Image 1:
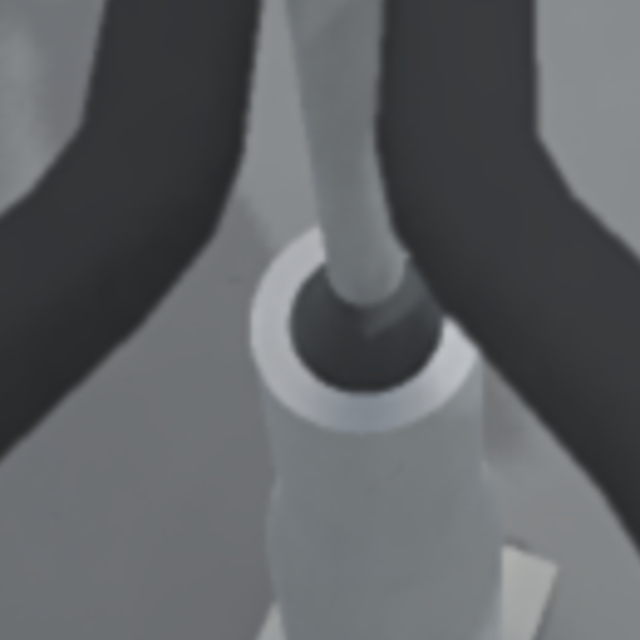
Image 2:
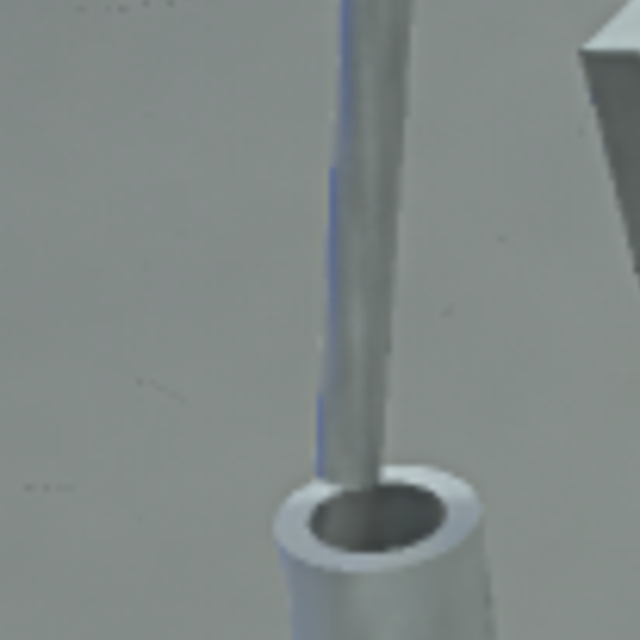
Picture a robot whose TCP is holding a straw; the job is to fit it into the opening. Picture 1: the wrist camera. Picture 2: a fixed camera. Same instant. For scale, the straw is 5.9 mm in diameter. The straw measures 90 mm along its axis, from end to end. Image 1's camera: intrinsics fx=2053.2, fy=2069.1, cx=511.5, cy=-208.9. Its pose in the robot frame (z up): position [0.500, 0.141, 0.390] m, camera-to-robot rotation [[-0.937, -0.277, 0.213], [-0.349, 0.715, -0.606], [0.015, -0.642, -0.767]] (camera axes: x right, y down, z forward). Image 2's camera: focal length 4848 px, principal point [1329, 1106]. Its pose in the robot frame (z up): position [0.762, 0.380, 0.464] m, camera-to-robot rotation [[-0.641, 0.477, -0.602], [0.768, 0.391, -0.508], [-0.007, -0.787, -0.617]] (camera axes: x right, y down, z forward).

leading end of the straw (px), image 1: [365, 266]
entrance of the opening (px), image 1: [366, 320]
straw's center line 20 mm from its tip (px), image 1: [357, 183]
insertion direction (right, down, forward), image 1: [-0.02, 0.64, 0.77]
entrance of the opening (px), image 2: [377, 517]
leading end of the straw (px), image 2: [348, 470]
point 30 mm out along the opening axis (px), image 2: [332, 211]
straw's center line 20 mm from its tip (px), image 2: [360, 276]
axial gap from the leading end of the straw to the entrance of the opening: 4 mm
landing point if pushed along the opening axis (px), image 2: [354, 513]
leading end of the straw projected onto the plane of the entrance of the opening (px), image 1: [367, 292]
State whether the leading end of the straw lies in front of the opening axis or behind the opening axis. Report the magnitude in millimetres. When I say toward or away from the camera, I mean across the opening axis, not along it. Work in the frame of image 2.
behind, 1 mm
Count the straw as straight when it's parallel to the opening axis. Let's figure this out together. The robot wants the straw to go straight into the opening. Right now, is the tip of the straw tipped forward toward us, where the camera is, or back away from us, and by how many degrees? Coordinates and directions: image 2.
Back away from us, 5 degrees.
